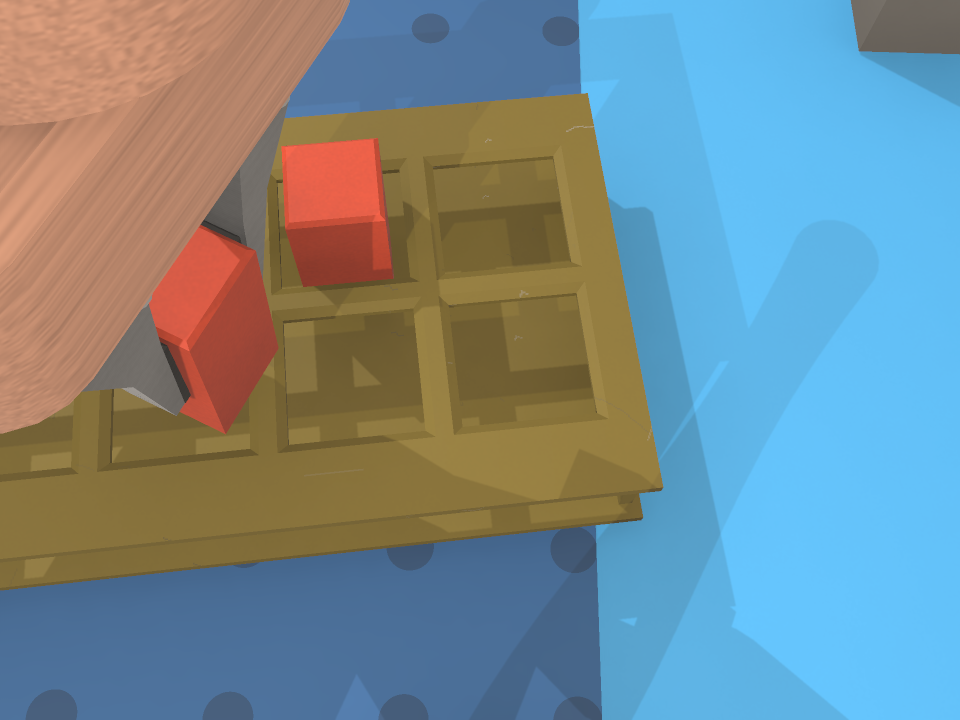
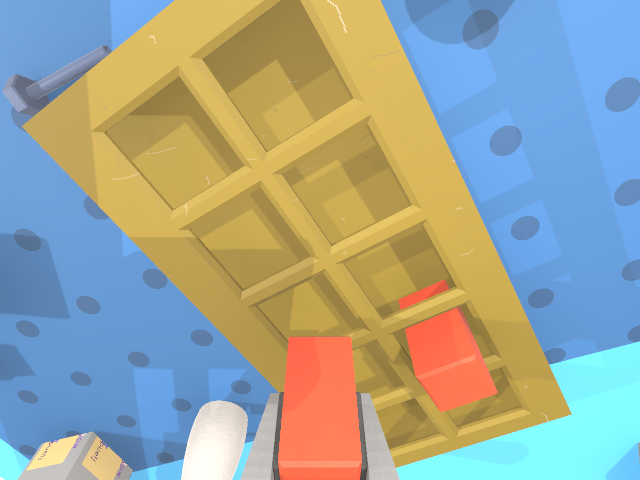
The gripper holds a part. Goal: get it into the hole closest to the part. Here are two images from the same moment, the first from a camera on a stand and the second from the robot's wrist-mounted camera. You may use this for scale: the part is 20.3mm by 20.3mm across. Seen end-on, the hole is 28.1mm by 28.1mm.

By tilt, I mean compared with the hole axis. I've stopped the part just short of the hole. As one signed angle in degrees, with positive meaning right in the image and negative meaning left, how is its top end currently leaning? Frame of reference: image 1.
4°
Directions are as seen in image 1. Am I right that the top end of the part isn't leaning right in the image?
No
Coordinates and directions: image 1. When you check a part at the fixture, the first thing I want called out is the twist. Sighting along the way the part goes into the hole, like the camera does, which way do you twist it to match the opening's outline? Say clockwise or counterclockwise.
counterclockwise
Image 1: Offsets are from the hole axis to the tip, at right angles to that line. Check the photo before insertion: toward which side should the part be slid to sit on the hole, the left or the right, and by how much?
The left, 8 mm
